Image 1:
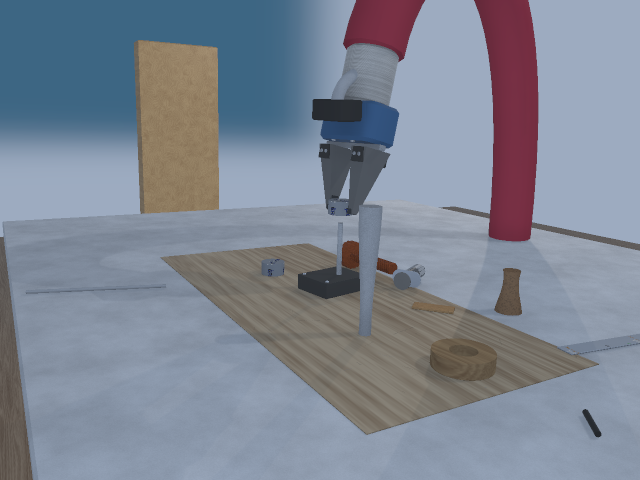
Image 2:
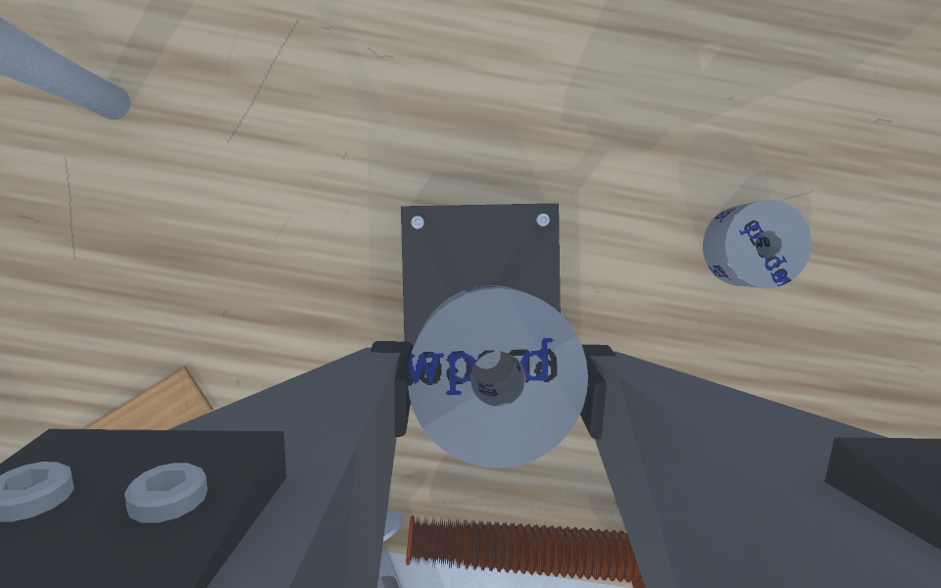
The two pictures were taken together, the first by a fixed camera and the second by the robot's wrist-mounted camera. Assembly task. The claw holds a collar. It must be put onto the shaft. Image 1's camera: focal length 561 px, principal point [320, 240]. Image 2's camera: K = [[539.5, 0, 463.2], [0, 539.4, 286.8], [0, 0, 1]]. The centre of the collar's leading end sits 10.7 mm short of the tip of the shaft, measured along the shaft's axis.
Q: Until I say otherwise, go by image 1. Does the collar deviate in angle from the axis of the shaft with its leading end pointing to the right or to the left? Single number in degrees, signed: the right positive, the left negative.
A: 0
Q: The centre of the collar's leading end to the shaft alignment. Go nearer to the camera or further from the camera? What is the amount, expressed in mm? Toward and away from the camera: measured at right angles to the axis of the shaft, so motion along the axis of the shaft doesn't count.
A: further, 0.2 mm
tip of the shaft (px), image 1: [340, 222]
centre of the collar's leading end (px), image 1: [340, 214]
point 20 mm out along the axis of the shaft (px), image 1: [341, 206]
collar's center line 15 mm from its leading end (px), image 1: [341, 201]
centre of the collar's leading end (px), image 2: [491, 361]
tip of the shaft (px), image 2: [486, 354]
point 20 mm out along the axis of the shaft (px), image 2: [494, 373]
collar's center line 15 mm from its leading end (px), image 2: [497, 377]
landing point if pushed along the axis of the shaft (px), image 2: [487, 352]
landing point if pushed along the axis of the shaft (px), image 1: [340, 222]
